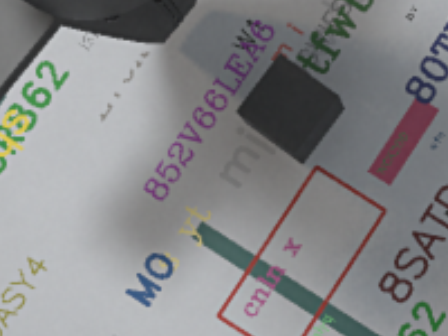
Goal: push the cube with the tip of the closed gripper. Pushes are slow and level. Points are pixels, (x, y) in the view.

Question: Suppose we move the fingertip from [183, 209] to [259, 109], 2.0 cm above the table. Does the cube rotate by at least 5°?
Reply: Yes

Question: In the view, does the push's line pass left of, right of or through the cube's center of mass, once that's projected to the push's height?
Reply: Left of it

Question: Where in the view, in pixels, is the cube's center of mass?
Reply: [291, 110]

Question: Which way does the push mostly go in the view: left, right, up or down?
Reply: up
